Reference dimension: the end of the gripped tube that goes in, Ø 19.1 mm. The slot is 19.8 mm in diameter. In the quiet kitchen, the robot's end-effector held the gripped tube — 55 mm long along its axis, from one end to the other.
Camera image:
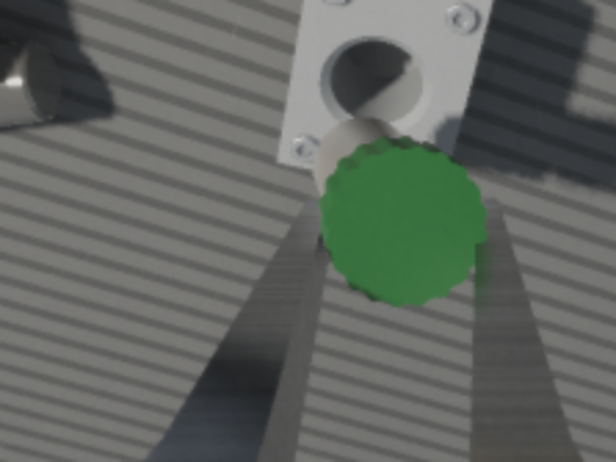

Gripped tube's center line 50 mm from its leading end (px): (402, 220)
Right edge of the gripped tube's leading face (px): (407, 173)
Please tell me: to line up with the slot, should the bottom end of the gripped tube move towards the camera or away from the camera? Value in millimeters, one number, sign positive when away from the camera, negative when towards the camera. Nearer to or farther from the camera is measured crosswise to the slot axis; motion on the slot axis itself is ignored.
-1.7
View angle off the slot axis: 27.8°
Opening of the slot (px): (375, 87)
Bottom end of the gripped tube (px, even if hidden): (363, 166)
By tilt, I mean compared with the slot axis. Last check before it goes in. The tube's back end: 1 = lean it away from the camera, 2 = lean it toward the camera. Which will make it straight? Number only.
1
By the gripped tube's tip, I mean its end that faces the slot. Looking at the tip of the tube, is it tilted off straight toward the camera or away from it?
Away
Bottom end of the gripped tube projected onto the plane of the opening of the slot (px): (376, 94)
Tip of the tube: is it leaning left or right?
Left.
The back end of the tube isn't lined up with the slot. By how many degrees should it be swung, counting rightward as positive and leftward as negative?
-8.1°
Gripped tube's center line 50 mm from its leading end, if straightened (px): (332, 334)
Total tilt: 25.0°
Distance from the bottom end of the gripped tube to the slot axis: 1.7 mm
